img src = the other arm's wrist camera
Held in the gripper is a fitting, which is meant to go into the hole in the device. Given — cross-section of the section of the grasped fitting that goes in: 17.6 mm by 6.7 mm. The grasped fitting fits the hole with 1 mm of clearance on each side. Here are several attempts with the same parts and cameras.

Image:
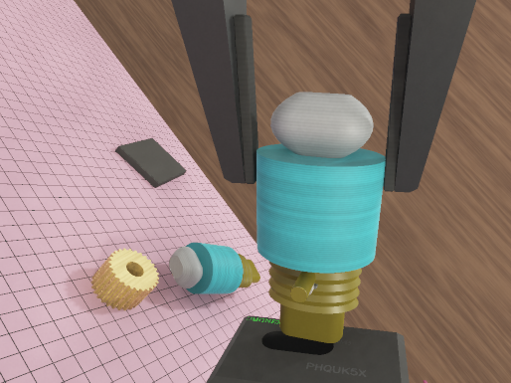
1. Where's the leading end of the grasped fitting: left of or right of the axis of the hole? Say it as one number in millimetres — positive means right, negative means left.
4

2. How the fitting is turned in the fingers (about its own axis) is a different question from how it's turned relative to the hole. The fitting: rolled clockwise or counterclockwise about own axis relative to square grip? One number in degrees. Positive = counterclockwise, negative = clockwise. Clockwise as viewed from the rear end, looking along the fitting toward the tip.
-5

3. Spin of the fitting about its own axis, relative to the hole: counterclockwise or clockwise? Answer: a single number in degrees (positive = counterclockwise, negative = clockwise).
-5

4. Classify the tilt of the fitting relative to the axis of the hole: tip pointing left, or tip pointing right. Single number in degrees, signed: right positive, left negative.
-1

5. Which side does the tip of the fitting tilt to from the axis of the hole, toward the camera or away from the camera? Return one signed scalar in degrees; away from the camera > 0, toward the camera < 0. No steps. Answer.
3
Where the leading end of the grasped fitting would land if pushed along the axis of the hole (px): (310, 335)

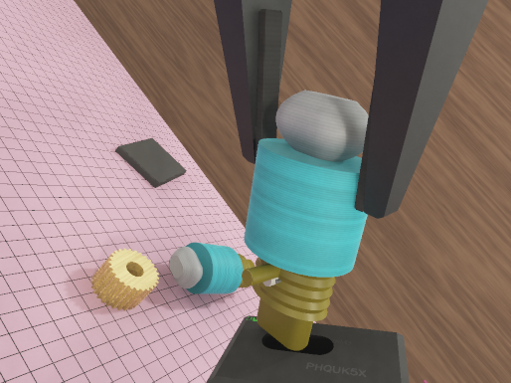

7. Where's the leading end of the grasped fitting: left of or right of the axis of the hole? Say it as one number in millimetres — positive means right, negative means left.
-5

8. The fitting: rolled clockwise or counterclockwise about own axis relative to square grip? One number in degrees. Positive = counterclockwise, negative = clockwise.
0

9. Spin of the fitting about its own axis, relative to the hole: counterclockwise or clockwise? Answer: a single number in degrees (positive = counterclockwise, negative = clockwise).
-34

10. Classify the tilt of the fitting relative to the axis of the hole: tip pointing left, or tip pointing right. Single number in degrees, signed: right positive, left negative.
-9

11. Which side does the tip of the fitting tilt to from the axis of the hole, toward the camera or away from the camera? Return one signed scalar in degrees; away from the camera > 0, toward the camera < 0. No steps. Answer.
2
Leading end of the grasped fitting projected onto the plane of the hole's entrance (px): (280, 336)

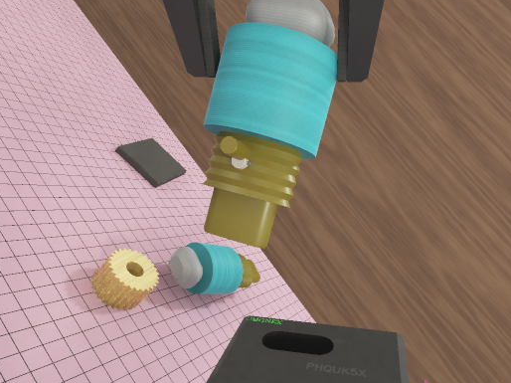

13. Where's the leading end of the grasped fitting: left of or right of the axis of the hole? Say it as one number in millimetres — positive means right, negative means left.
-17

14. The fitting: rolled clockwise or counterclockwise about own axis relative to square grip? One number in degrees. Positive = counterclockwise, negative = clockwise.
-6

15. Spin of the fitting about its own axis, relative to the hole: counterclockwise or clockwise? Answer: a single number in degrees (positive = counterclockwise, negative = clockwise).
-8

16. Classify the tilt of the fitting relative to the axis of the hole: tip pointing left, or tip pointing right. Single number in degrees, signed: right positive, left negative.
-15

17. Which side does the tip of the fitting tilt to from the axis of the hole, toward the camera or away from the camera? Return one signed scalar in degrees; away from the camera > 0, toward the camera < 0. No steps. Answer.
-16
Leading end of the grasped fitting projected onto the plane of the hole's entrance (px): (236, 330)

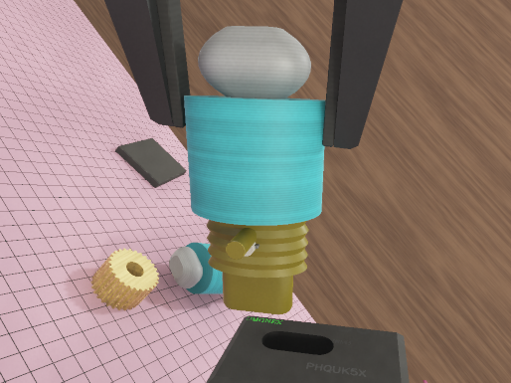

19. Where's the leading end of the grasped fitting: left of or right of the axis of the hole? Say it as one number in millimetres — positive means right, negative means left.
-10

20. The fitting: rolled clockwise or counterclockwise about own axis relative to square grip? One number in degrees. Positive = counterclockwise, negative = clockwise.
0

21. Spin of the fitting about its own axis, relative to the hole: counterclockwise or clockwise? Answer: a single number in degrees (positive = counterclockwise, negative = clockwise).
0

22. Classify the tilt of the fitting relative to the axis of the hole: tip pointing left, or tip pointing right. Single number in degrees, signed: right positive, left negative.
0

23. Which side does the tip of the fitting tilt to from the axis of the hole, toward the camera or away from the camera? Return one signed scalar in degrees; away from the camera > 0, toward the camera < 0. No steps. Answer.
0
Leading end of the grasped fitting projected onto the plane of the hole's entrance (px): (258, 348)

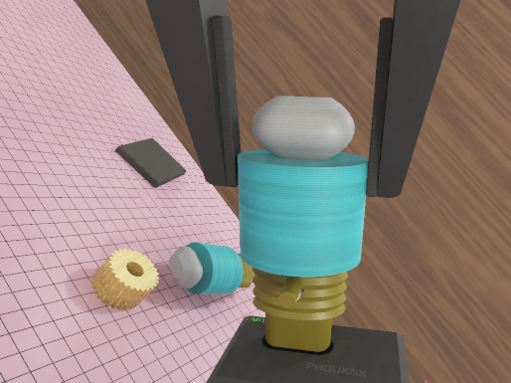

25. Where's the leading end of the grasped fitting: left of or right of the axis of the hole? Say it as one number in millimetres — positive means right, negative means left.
0

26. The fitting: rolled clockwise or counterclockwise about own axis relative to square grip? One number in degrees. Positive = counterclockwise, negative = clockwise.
0

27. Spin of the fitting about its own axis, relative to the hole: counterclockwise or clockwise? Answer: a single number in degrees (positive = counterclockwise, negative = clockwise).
0

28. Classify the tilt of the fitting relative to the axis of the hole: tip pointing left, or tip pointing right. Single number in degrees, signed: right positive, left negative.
0

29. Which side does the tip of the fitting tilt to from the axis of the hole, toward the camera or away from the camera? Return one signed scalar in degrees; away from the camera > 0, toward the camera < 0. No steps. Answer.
0
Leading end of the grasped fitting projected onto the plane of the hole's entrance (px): (297, 342)

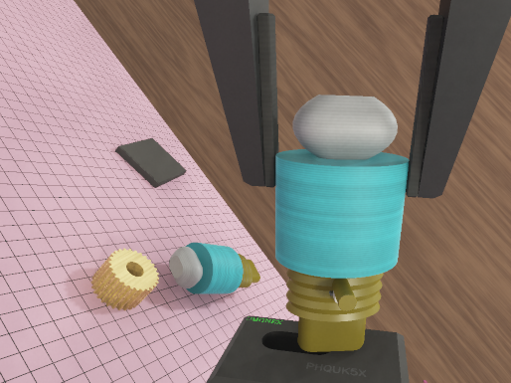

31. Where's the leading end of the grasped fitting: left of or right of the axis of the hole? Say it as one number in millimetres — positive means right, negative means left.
9

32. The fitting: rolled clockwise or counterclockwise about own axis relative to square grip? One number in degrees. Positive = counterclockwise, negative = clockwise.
15

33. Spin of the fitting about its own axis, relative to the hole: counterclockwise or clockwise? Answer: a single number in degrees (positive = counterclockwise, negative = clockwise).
15

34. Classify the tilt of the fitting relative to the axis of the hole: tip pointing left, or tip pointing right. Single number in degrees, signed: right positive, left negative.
0

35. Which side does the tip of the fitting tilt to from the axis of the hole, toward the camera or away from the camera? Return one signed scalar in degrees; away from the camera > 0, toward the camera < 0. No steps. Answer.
0
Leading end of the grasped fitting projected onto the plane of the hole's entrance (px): (330, 346)

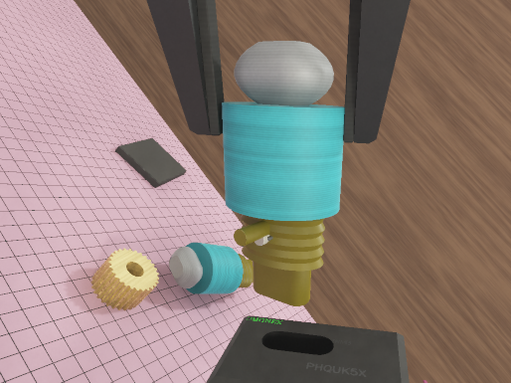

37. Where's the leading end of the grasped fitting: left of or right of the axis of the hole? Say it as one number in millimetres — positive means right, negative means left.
-5

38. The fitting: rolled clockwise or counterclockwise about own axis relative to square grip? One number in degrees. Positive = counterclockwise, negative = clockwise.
-24

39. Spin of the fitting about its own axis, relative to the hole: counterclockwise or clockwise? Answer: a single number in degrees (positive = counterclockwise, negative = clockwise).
-24

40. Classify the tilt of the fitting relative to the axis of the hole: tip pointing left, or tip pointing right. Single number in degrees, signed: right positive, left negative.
0

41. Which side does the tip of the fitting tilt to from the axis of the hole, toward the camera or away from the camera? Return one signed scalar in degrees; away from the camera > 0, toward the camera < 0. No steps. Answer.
0
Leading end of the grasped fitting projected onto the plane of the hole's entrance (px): (280, 330)
